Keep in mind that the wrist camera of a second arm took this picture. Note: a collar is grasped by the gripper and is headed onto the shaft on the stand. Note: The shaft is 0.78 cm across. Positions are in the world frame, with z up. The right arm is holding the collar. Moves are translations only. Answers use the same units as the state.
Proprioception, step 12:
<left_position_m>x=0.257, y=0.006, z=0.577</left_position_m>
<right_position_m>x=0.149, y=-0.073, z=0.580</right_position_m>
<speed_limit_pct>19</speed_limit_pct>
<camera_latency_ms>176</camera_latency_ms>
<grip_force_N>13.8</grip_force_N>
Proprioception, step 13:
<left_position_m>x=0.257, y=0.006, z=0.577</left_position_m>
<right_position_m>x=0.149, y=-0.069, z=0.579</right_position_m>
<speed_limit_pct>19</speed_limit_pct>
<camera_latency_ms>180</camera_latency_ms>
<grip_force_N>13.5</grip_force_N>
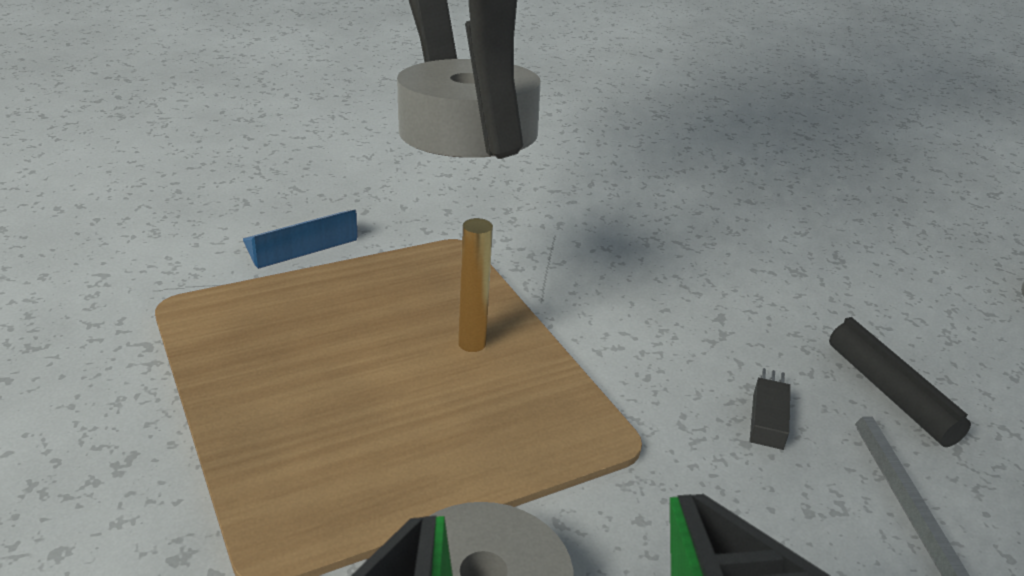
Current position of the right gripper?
x=0.149, y=-0.069, z=0.579
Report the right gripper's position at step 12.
x=0.149, y=-0.073, z=0.580
